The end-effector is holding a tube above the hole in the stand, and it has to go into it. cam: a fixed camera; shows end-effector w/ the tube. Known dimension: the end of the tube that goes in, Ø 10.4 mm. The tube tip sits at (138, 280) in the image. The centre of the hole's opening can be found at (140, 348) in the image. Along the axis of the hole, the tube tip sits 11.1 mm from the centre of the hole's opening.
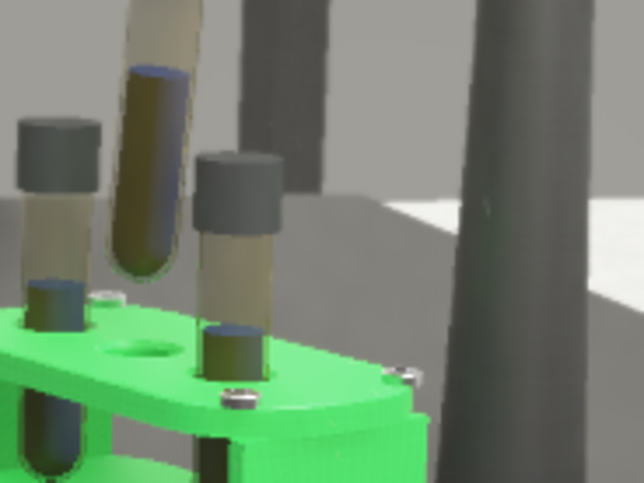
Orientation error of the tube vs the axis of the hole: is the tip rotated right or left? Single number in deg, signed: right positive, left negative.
-4

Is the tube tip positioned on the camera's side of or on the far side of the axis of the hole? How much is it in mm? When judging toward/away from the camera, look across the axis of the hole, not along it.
Hard to tell from this view: probably between 10.0 mm to the camera's side and 2.0 mm to the far side. I'd look again from closer, or from another side.

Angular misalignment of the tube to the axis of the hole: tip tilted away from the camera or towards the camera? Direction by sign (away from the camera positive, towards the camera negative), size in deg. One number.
4
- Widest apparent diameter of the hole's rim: 78 px
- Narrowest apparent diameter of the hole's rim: 15 px
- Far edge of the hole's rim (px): (140, 341)
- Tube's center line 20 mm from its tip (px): (151, 145)
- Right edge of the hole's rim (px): (179, 349)
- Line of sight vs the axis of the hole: 79 degrees
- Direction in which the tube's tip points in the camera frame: [-0.12, 0.96, 0.26]
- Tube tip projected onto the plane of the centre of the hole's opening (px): (135, 356)
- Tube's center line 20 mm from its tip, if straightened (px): (141, 142)
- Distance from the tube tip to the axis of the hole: 6.1 mm
